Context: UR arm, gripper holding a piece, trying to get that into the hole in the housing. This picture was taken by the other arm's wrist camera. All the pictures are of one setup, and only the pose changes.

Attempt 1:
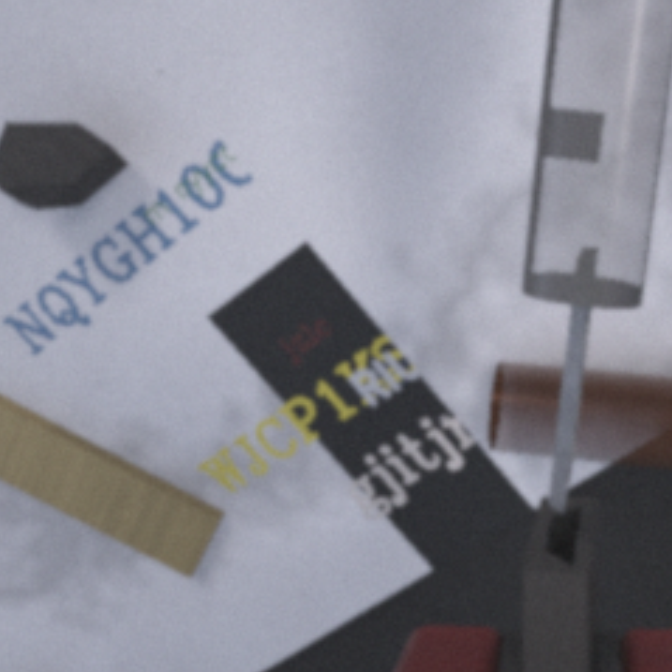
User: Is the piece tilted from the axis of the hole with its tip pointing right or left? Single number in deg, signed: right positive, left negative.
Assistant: -6
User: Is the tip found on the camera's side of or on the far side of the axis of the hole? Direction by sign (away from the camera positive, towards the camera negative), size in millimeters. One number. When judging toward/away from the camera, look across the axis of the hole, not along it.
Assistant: -2.9
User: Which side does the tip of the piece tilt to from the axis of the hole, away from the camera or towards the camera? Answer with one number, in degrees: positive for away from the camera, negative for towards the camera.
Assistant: 1
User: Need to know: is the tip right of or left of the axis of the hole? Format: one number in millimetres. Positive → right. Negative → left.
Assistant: -0.4
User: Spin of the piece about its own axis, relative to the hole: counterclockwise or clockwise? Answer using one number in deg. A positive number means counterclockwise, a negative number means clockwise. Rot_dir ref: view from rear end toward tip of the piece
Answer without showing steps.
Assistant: 0
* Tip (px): (559,491)
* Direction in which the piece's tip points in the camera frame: [-0.10, 0.97, 0.24]

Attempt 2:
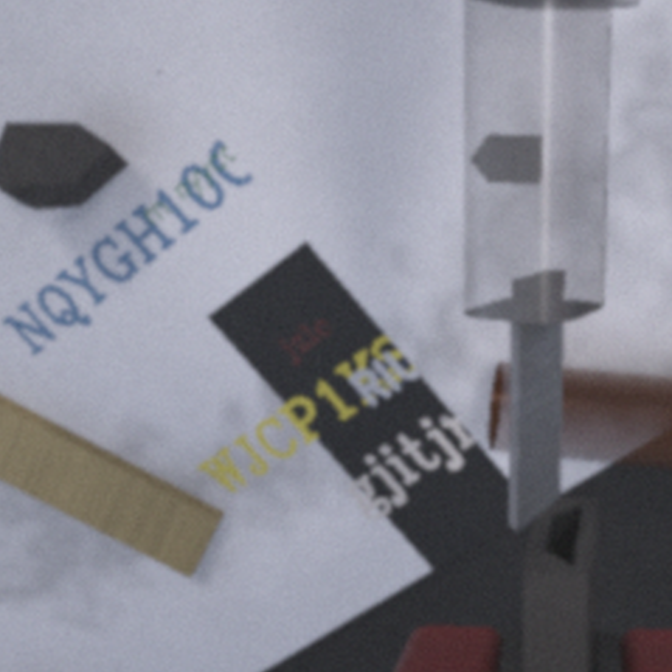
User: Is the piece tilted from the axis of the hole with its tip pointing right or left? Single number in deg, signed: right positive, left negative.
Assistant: -1
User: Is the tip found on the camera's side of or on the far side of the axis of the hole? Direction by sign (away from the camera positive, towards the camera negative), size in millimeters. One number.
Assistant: -3.2
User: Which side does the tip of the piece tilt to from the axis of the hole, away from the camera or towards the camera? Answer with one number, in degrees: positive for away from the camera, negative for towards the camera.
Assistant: -3
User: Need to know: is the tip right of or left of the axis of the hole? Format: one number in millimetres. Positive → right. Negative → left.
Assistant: -2.9
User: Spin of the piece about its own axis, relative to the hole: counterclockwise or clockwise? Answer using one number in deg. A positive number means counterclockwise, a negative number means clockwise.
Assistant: -15
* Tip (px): (532,513)
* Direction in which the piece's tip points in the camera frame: [-0.01, 0.98, 0.18]

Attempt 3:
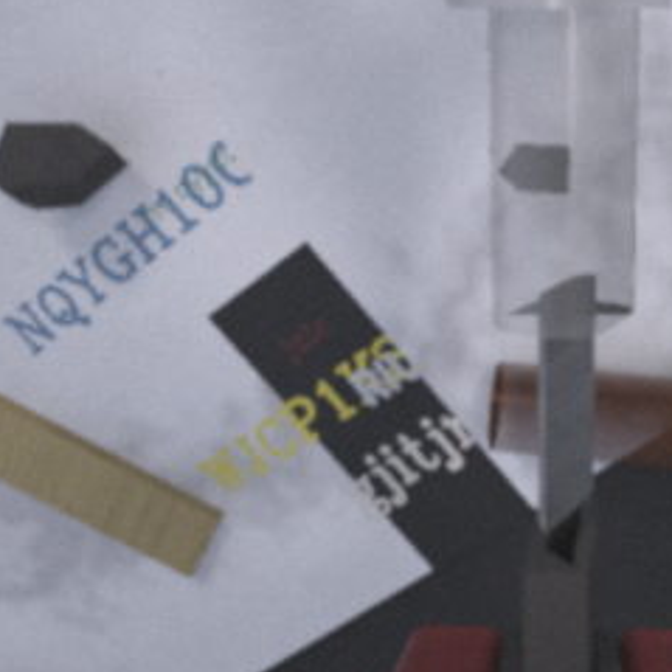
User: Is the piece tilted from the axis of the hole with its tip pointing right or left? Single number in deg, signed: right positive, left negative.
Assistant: 0
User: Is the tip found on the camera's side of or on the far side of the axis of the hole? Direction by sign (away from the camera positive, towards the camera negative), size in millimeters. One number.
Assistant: 0.0
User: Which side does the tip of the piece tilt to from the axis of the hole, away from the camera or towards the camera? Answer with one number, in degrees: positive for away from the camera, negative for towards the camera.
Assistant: 2
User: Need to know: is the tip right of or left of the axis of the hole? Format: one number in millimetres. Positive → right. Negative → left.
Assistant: 0.0
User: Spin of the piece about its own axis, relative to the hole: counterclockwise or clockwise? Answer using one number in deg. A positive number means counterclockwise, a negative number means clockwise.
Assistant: -20
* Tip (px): (563,511)
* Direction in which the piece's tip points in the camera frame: [0.00, 0.96, 0.26]

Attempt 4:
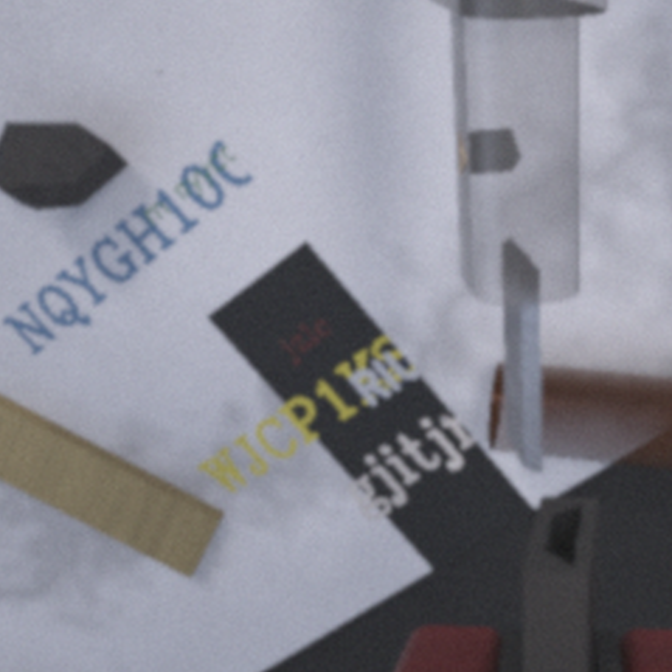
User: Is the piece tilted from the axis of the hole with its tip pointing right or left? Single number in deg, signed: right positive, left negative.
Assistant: 1
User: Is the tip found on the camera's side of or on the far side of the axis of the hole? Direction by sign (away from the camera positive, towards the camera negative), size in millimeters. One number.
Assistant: 13.9
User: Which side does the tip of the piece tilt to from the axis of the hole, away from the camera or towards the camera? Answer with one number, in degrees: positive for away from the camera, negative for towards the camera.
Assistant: 8
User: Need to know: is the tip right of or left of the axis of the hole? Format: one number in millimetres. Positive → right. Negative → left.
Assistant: -4.2
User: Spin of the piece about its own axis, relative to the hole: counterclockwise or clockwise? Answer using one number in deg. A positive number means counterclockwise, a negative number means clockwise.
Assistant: 20
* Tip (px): (521,451)
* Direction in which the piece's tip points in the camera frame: [0.02, 0.93, 0.36]

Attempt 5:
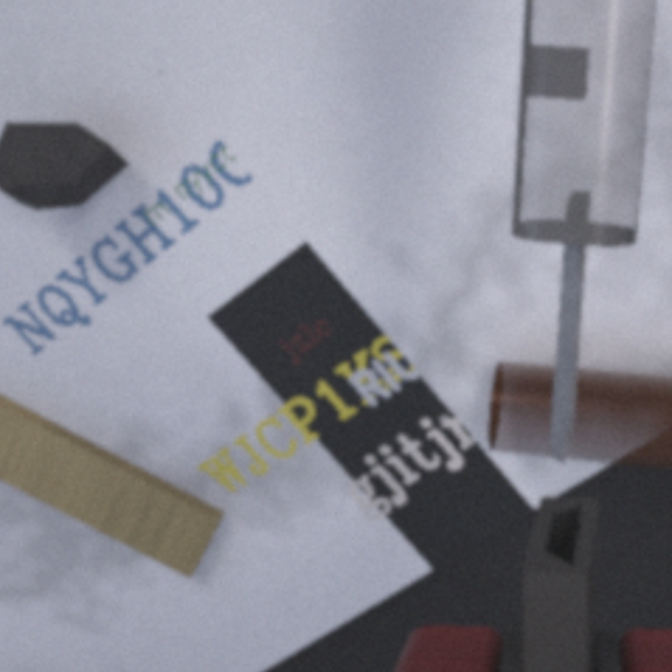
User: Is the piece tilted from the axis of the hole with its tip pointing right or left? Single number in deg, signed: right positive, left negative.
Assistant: -4
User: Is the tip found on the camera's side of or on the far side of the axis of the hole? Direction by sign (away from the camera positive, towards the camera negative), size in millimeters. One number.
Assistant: -5.1
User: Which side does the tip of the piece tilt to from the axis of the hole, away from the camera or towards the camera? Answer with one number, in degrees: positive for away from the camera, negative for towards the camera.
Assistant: 0
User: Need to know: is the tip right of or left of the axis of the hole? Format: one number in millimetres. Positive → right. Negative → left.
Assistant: -0.3
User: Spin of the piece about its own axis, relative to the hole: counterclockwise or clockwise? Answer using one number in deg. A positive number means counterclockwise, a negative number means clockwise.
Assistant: 0
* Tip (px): (561,443)
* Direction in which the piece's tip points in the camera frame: [-0.06, 0.97, 0.23]

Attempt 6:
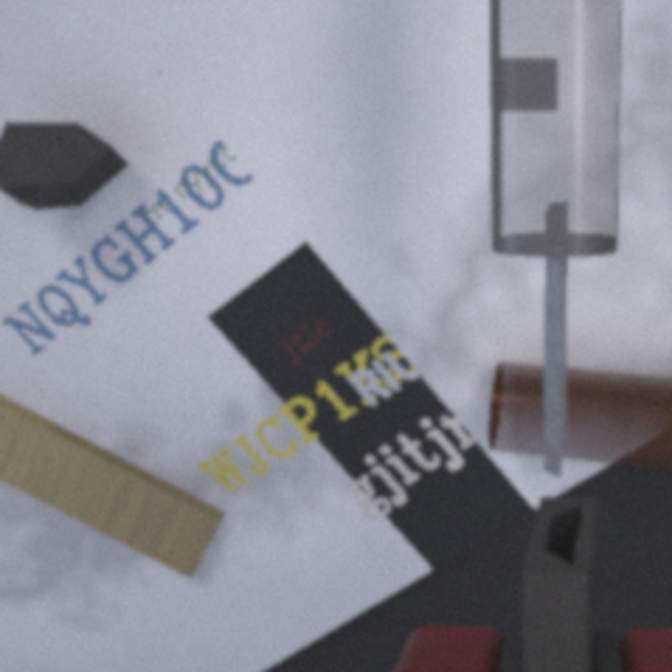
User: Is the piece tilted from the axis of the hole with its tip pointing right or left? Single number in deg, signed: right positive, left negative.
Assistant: 0
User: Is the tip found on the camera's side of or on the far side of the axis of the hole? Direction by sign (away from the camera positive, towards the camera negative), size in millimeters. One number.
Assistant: -6.4
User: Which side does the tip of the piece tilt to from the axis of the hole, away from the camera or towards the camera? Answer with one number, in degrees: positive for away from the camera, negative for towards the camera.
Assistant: 0
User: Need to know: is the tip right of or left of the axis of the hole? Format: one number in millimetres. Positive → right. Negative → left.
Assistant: -0.8
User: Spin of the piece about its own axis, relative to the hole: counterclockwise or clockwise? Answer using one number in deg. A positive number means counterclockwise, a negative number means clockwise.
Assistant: 2
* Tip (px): (555,457)
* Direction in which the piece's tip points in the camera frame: [0.00, 0.98, 0.22]
